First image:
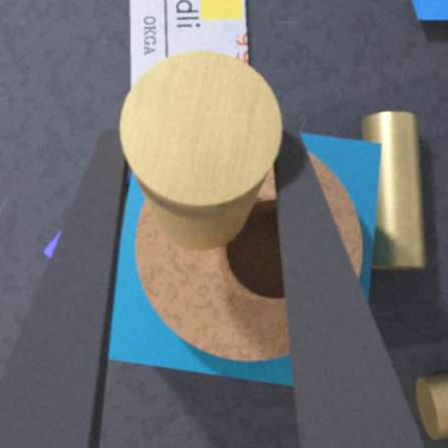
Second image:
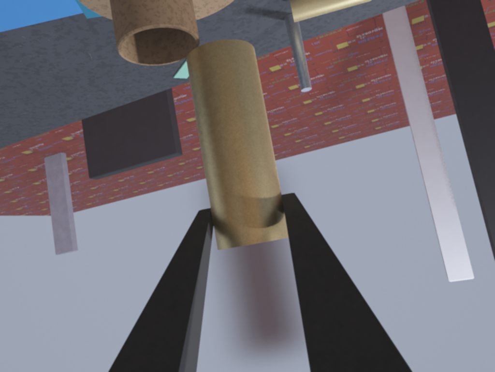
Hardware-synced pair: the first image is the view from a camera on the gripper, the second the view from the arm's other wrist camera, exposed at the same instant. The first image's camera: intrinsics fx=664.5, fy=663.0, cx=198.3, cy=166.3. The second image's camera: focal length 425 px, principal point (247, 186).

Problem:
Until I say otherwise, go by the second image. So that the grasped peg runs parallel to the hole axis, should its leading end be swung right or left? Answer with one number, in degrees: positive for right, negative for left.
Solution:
0
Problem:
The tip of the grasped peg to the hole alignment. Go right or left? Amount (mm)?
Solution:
left, 22.1 mm
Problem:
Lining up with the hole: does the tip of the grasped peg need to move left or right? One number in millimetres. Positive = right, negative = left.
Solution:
-22.1
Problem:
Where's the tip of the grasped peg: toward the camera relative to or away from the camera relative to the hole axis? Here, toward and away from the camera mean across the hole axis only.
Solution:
away
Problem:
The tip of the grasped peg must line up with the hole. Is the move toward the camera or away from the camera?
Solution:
toward
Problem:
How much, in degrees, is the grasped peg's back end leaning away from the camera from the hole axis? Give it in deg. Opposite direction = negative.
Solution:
+1
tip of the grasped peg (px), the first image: (200, 201)
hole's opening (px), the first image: (275, 248)
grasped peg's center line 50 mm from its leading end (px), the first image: (200, 158)
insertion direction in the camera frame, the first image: [0.01, 0.21, 0.98]
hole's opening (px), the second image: (159, 47)
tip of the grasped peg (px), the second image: (220, 56)
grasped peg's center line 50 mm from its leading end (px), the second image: (242, 182)
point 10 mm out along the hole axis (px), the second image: (163, 73)
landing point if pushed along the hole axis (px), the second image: (219, 49)
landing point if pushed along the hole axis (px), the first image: (200, 203)
